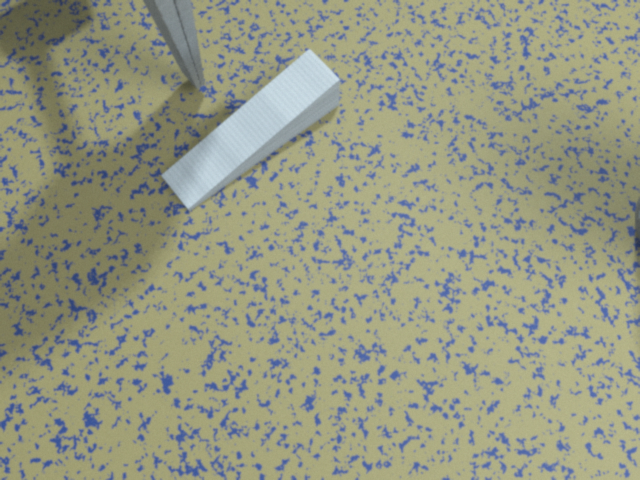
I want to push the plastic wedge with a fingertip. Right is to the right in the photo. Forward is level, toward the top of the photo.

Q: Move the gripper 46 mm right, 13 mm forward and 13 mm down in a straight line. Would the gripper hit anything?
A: Yes
